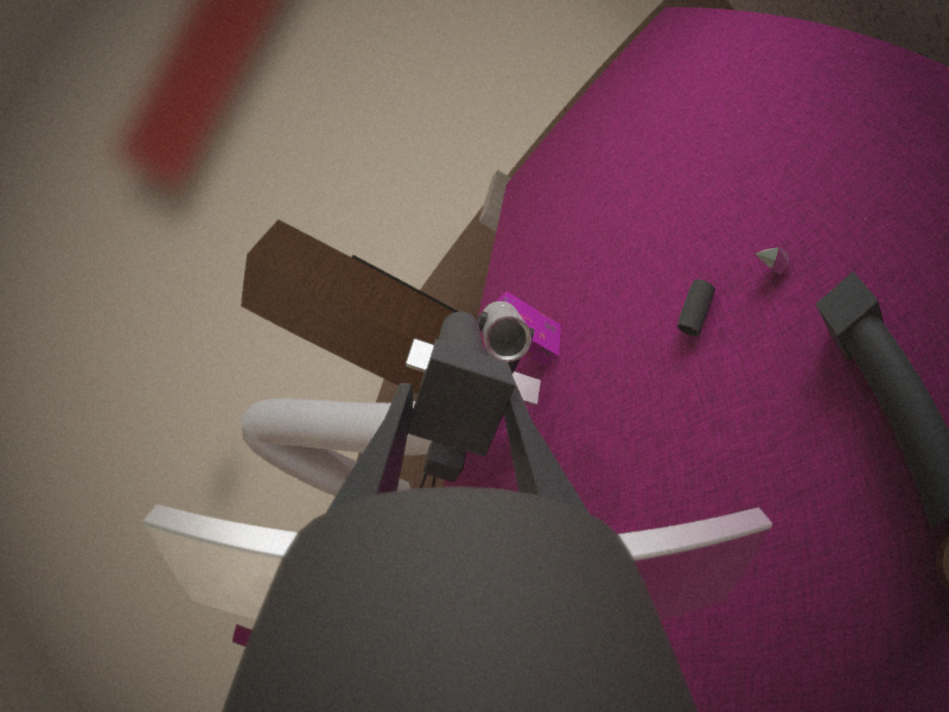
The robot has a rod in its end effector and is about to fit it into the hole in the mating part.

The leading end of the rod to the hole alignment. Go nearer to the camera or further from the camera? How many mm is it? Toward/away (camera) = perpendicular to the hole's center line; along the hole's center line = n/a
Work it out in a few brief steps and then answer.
Tip at (460, 330), hole at (508, 339)
Gap along the axis ≈ 10.8 mm
Pushed straight in, it lands at (460, 326)
Its miss has a component of 23.7 px nearer to the camera
Scale that way ≈ 1.57 px/mm
Offset = 23.7 / 1.57 = 15.1 mm
=> 15.1 mm further
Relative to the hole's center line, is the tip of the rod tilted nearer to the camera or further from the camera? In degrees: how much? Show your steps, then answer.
If it were straight, the rod would be seen about 15° from end-on
It's seen about 12° from end-on
Its rear end leans 15 - 12 = 3° nearer to the camera, so its tip points further from the camera
=> 3° further
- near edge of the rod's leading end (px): (456, 312)
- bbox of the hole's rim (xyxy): [489, 321, 526, 357]
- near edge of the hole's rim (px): (504, 321)
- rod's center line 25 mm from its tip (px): (460, 340)
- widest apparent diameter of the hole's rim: 38 px
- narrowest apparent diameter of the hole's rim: 36 px
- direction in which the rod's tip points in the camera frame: [-0.03, -0.28, 0.96]
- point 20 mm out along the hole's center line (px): (512, 349)
